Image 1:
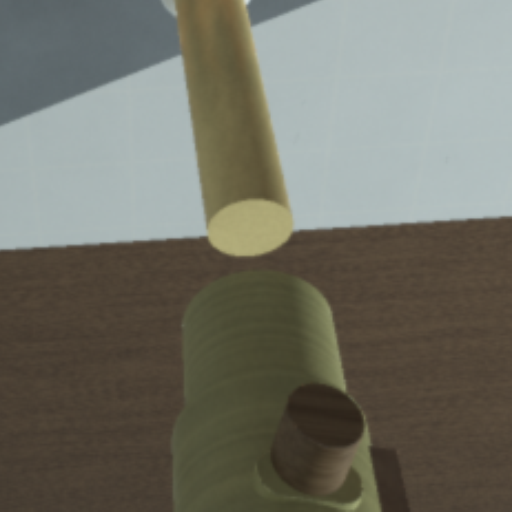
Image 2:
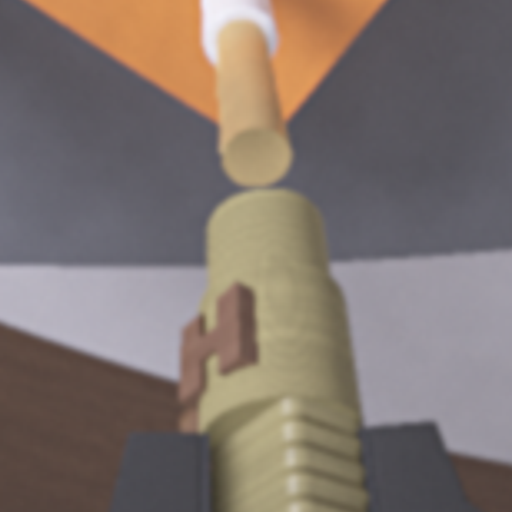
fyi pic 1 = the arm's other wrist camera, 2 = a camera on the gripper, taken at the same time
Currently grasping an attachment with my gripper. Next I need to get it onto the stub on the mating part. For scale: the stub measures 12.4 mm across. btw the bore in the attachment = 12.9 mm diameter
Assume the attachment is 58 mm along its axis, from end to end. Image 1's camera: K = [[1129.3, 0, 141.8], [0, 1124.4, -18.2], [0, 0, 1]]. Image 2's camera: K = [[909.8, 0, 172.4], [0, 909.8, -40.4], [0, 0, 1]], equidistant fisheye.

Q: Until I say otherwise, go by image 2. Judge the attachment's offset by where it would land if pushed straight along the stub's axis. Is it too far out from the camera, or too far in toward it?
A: Too far out from the camera, 4 mm.
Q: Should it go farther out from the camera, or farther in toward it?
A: Farther in toward the camera, 4 mm.
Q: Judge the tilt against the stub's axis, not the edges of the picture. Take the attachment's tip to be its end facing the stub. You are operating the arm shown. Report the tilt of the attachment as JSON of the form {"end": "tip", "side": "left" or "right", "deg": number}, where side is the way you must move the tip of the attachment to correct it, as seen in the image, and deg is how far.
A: {"end": "tip", "side": "left", "deg": 2}
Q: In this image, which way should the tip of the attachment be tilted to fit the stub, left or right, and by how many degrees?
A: Left, 2 degrees
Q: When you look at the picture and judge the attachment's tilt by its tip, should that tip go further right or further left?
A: The tip should go further left.
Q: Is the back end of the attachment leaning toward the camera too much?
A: No
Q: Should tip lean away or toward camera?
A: away
